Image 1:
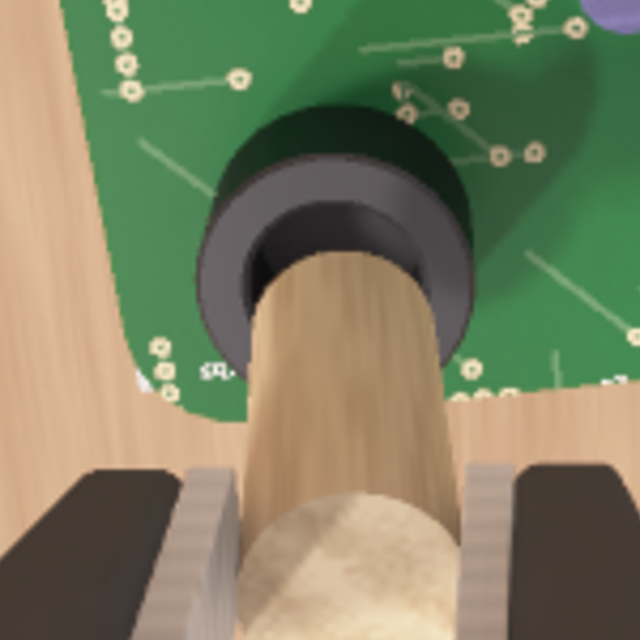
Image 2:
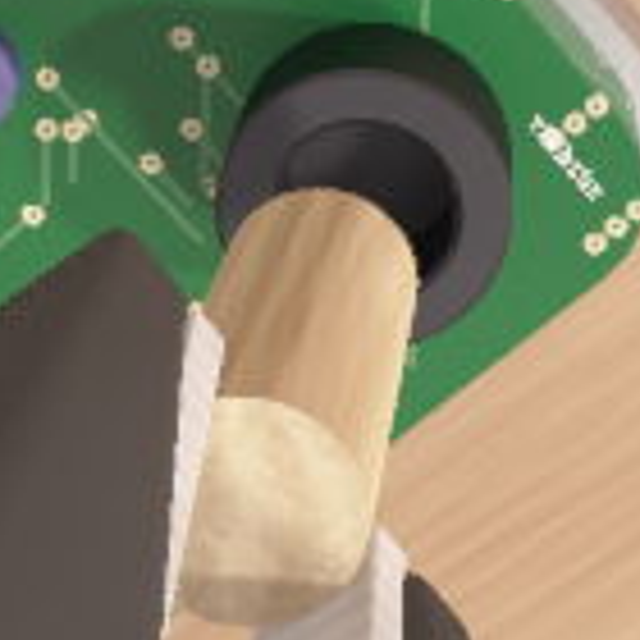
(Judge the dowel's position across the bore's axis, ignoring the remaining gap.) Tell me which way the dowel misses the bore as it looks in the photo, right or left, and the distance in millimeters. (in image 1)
Right, 0.9 millimeters
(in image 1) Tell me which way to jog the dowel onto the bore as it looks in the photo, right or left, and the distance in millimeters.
Left, 0.9 millimeters
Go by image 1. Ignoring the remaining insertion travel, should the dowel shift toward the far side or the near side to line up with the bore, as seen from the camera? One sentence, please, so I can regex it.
It should shift toward the far side.
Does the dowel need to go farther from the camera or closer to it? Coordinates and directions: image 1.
Farther from the camera, by 1.6 mm.
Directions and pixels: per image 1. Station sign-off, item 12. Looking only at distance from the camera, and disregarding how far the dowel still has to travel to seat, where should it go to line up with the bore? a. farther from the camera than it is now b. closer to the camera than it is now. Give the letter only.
a
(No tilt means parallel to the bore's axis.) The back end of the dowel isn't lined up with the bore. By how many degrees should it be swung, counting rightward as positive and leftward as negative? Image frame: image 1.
-2.8°
